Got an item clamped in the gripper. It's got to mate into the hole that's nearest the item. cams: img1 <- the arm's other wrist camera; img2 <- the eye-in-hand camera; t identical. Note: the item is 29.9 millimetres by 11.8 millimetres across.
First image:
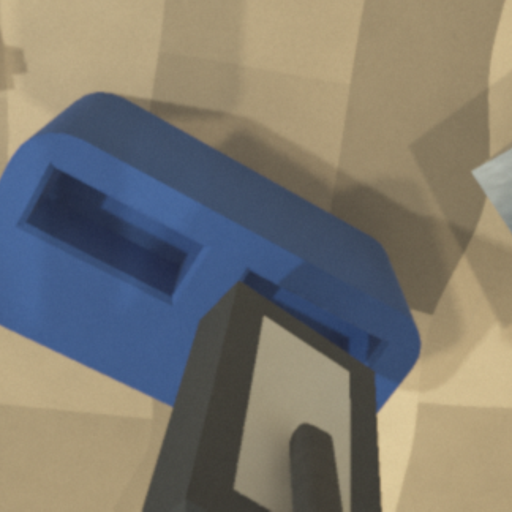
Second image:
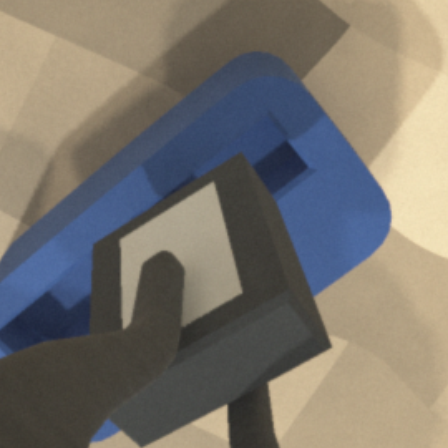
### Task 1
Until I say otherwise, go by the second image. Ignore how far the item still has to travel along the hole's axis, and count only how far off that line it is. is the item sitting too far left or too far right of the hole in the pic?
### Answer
too far left
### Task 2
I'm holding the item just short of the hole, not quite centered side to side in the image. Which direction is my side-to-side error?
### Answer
Leftward.
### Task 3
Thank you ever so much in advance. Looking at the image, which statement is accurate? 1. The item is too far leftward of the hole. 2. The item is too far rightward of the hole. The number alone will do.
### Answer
1
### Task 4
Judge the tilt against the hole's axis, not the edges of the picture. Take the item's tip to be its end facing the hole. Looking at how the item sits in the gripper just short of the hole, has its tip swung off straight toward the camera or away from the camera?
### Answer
Its tip has swung 10° toward the camera.
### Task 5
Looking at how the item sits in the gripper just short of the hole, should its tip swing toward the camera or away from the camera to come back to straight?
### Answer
Its tip should swing 10° away from the camera.
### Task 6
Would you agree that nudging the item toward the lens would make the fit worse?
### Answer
No
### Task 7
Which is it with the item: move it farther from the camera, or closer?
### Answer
Move it closer to the camera, 0.8 mm.
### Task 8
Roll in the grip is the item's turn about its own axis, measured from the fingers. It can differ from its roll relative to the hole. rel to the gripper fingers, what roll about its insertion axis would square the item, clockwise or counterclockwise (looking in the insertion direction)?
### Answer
counterclockwise
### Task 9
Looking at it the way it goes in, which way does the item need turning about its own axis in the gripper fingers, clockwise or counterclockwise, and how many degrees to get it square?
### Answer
4° counterclockwise
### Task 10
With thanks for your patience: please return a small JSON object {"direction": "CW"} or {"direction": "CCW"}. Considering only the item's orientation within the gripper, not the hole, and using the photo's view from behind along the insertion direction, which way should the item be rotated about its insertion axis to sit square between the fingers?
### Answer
{"direction": "CCW"}
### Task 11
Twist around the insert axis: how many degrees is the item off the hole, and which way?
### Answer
7°, clockwise
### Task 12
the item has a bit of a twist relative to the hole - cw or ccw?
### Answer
cw
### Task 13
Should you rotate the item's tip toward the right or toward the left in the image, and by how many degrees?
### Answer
Toward the right, 6°
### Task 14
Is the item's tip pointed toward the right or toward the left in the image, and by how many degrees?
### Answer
Toward the left, 6°
